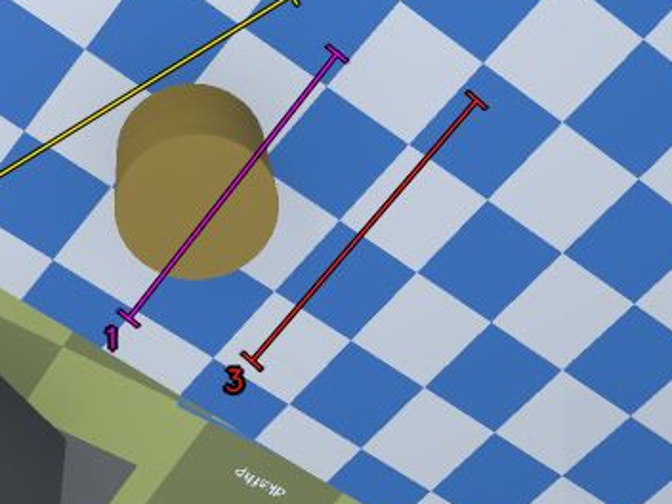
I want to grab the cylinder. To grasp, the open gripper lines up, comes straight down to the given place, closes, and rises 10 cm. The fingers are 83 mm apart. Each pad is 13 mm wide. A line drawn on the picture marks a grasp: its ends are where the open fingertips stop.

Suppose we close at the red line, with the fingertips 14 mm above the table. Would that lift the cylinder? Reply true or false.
false
